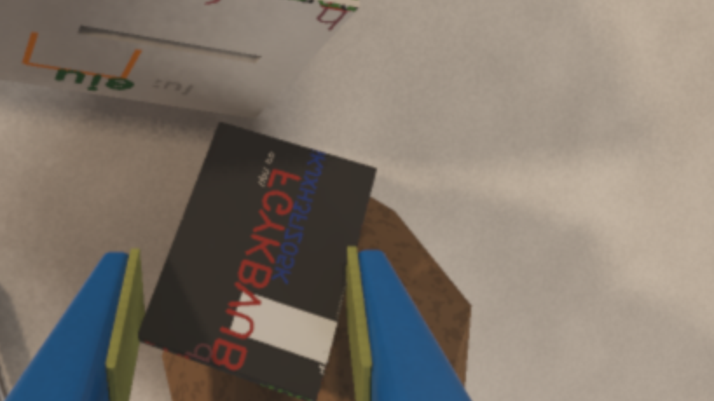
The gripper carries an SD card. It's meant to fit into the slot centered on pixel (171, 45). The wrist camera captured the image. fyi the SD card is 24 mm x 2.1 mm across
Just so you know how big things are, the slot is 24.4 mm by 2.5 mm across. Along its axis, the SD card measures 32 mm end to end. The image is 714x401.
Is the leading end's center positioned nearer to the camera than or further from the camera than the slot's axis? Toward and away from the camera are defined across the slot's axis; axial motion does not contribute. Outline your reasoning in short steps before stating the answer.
Leading end at (296, 146), slot at (171, 45)
Gap along the axis ≈ 5.9 mm
Pushed straight in, it lands at (296, 108)
Its miss has a component of 59.6 px further from the camera
Scale that way ≈ 2.95 px/mm
Offset = 59.6 / 2.95 = 20.2 mm
Final answer: Further
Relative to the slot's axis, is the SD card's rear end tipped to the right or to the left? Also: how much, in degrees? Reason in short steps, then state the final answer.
Leading end at (296, 146)
30 mm back along its center line: (229, 354)
If it were straight, that would be at (297, 370)
The difference has a component of 69.0 px to the left
At about 7.8 px/mm, that's 69.0 / 7.8 = 8.8 mm
Its rear end leans asin(8.8 / 30) = 17° that way, so its leading end points to the right
Final answer: 17° left
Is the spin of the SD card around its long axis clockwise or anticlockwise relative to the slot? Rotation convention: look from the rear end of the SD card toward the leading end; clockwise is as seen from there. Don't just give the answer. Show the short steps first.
Across its leading end, its midline runs from (219, 123) to (376, 170)
Matched to the slot, that would run from (223, 112) to (369, 180)
So it's rolled about 21° anticlockwise
Final answer: Anticlockwise
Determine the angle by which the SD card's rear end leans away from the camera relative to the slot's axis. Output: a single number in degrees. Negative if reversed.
-4
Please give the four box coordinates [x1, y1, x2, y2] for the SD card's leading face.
[219, 120, 377, 173]
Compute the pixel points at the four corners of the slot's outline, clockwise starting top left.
(80, 25), (261, 56), (255, 63), (77, 33)
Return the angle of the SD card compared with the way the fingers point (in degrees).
37
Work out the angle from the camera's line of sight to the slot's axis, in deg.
64
